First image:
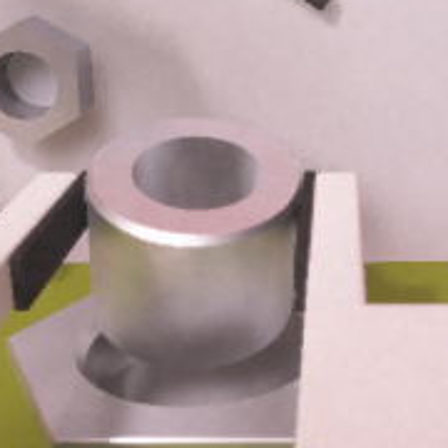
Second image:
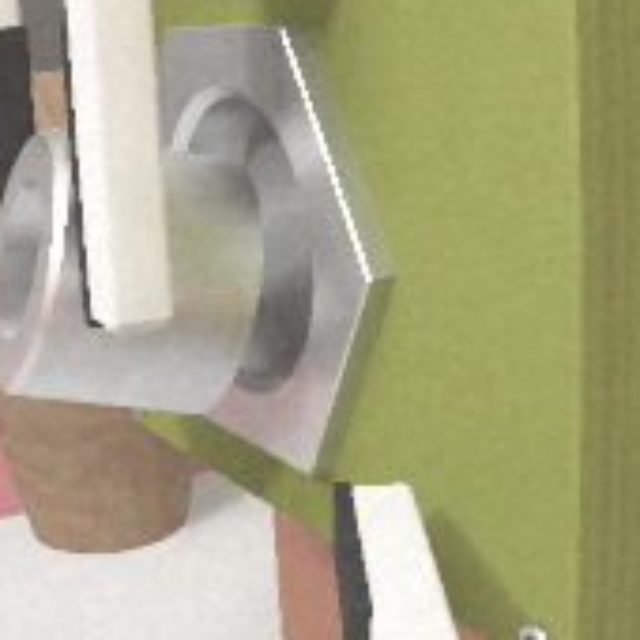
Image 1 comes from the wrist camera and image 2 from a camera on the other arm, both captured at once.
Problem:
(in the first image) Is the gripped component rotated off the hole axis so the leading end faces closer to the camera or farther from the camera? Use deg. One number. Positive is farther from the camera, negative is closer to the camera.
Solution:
18
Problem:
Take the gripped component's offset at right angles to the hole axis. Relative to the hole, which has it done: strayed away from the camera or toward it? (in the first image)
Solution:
away
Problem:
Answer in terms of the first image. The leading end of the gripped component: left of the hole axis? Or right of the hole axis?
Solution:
Left
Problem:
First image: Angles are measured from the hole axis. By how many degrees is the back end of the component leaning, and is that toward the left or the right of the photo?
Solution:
3°, toward the right.
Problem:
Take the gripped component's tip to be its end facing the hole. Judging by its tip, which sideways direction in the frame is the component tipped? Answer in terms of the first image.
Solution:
Left
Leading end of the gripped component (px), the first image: (194, 294)
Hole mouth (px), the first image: (204, 337)
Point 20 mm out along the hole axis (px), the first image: (199, 242)
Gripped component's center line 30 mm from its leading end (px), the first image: (197, 173)
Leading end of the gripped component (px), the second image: (207, 286)
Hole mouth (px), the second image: (232, 240)
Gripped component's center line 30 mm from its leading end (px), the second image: (21, 259)
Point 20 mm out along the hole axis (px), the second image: (116, 261)
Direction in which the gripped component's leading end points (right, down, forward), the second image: [0.90, 0.10, 0.43]
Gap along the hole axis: 6 mm
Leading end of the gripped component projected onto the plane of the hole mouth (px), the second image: (242, 280)
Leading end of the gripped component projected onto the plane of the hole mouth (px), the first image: (195, 322)
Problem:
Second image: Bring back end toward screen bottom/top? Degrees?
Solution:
Toward screen bottom, 18°
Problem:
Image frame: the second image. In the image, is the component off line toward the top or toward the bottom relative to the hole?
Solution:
Toward the bottom
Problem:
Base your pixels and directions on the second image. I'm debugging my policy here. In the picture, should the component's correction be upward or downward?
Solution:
Upward
